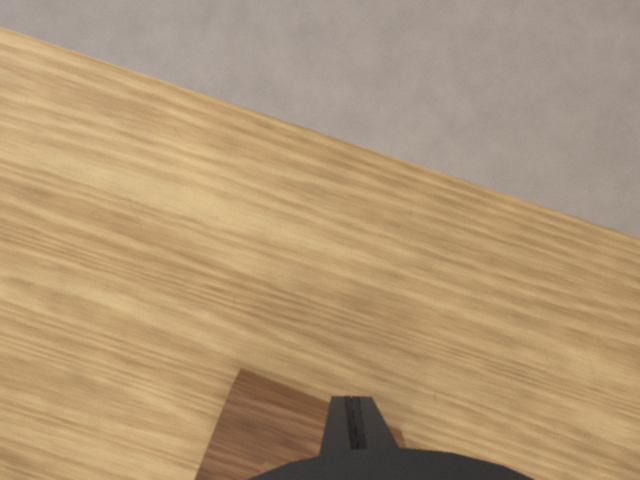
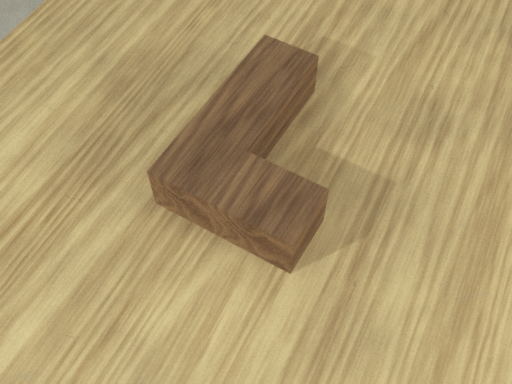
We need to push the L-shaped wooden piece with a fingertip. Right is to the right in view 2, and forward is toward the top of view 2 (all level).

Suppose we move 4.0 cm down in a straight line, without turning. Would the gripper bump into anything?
No.
